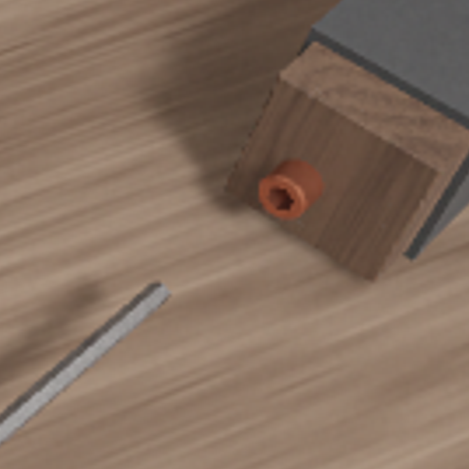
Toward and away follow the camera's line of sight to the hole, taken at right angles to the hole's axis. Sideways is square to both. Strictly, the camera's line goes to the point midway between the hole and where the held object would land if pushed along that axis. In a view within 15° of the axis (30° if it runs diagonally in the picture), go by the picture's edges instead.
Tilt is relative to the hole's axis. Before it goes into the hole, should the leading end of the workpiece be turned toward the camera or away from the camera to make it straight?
toward

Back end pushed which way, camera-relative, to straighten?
Away from the camera.

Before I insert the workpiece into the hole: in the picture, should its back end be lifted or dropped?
Dropped

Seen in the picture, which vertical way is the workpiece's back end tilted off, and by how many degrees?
Up, 2°

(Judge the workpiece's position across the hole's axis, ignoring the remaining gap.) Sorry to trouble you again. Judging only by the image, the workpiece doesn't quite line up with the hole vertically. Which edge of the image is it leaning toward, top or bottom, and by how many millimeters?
Top, 2 mm

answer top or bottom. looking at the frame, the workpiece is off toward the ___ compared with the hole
top

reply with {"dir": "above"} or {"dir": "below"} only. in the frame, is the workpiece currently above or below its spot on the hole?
{"dir": "above"}
